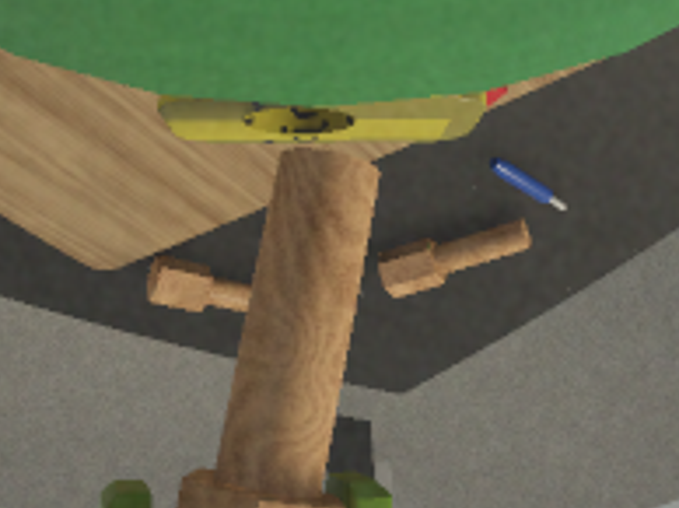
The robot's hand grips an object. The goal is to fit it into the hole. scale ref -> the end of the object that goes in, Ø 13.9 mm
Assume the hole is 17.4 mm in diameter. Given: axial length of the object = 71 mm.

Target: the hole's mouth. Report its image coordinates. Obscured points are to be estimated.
(299, 122)
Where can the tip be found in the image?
(329, 164)
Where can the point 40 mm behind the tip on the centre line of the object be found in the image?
(272, 457)
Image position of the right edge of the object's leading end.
(379, 174)
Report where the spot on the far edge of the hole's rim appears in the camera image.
(300, 134)
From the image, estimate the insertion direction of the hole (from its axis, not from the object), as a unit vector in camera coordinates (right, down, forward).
[-0.02, -0.96, 0.27]
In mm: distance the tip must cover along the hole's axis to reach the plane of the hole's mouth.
9.2 mm
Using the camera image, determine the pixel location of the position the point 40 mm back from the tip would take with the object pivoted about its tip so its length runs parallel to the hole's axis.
(333, 460)
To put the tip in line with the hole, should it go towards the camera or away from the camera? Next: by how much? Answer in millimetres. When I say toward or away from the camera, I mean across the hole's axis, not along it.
Hard to tell from this view: probably between 6.0 mm away and 16.0 mm away. I'd look again from closer, or from another side.
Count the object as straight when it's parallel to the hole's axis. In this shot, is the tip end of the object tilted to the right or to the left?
It's tilted to the right.
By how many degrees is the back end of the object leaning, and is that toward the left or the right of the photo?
11°, toward the left.
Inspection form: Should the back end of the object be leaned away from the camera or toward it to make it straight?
The back end should be leaned 4° away from the camera.
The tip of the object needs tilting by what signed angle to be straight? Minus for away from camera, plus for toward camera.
+4°
